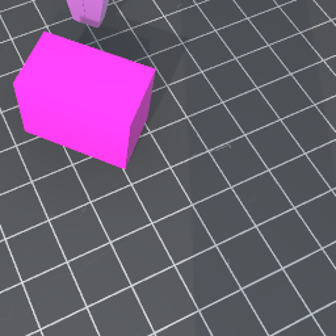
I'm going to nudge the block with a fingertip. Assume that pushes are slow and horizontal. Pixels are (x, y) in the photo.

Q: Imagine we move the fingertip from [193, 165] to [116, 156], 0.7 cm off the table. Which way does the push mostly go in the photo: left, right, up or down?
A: left

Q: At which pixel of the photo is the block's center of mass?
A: [85, 102]

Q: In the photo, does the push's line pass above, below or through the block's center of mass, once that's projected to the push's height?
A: Below it

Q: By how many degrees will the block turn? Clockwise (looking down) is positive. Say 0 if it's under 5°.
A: 11
